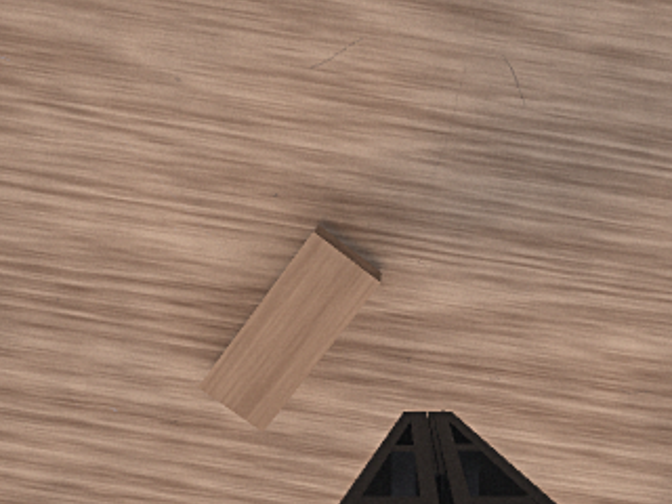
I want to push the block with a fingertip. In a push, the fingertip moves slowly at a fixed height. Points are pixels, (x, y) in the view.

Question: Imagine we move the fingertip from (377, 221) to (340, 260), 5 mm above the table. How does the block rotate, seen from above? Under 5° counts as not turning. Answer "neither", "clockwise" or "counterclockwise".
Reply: neither
